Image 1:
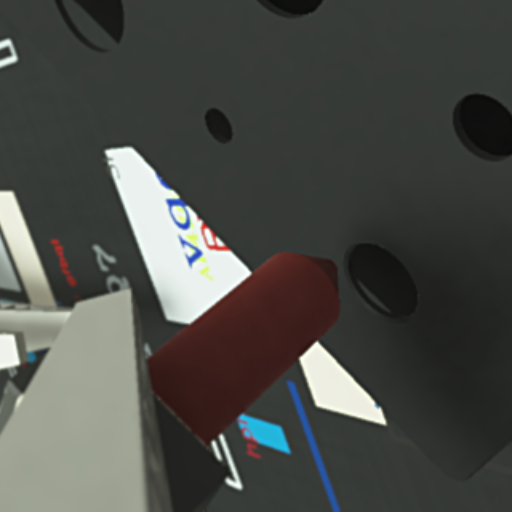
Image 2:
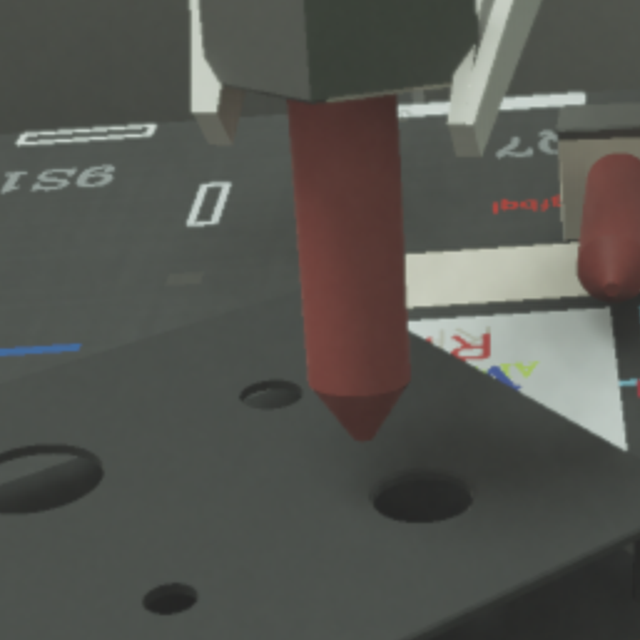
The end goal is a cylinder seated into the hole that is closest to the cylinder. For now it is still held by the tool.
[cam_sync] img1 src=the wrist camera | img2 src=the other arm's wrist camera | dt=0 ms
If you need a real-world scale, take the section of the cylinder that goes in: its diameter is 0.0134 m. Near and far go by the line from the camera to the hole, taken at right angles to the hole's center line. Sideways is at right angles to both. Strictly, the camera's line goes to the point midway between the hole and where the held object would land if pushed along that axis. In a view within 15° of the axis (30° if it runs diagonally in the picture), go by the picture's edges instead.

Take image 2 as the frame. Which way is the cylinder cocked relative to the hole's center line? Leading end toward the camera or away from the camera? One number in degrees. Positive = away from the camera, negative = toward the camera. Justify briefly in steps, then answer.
If it were straight, the cylinder would be seen about 61° from end-on
It's seen about 70° from end-on
Its rear end leans 70 - 61 = 9° away from the camera, so its leading end points toward the camera
Final answer: -9

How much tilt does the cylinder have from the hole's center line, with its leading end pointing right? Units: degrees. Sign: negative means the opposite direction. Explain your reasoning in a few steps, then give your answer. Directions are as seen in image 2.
Leading end at [363, 437]
50 mm back along its center line: [339, 44]
If it were straight, that would be at [334, 58]
The difference has a component of 3.9 px right
At about 8.52 px/mm, that's 3.9 / 8.52 = 0.5 mm
Its rear end leans asin(0.5 / 50) = 1° that way, so its leading end points left
Final answer: -1

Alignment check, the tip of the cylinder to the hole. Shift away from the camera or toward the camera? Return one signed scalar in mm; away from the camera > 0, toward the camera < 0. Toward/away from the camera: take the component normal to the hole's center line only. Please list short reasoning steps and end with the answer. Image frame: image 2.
Image 2: leading end at [363, 437], hole at [422, 494]
Image 1: leading end at [329, 266], hole at [379, 282]
Let g be the gap along the axis, d the offset away from image 2's camera, and s the offset to the right in image 2
s ≈ -7.5 mm
In image 2 it looks 7.9 mm out along the axis: 0.86 g + 0.51 d + 0.01 s = 7.9
In image 1 it looks 4.4 mm out along the axis: 0.79 g - 0.56 d + 0.24 s = 4.4
Solving: g = 8.6 mm, d = 1.1 mm
Final answer: -1.1
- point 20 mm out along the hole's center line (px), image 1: [296, 348]
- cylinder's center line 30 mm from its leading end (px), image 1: [209, 373]
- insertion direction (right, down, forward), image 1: [0.75, -0.41, 0.52]
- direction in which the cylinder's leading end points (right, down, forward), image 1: [0.66, -0.38, 0.64]
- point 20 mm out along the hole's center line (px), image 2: [415, 361]
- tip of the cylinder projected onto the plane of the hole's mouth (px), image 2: [367, 493]
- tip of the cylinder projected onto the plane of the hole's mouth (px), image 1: [365, 240]
